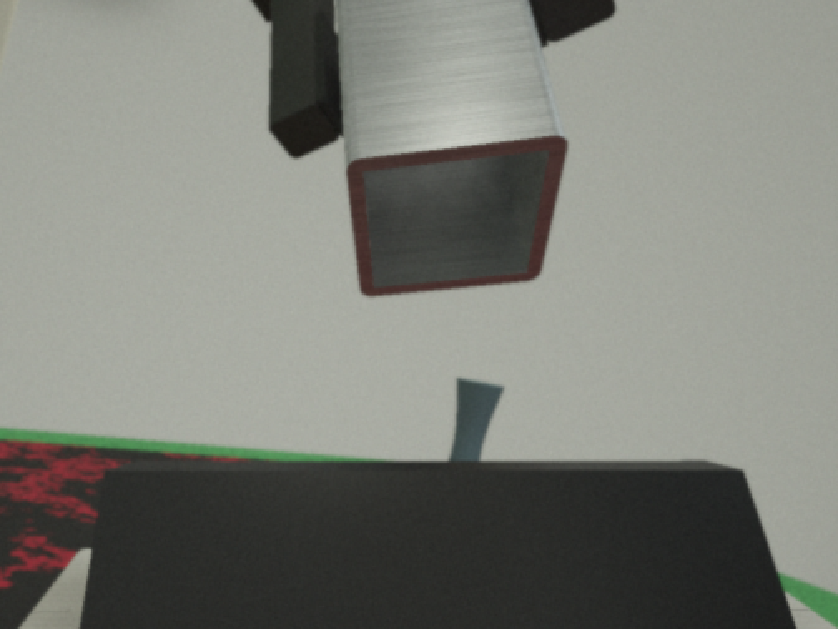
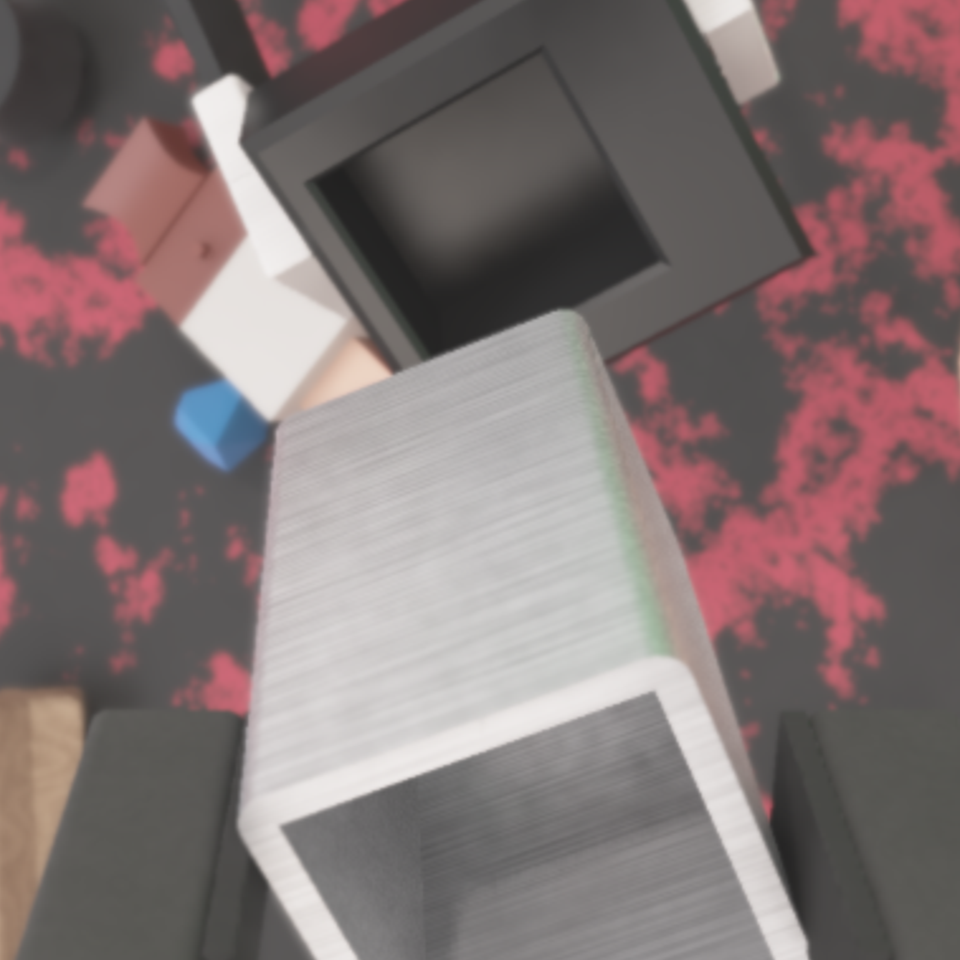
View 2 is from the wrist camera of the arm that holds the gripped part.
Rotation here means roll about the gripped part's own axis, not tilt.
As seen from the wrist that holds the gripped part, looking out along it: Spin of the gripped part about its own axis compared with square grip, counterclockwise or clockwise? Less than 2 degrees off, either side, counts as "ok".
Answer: counterclockwise
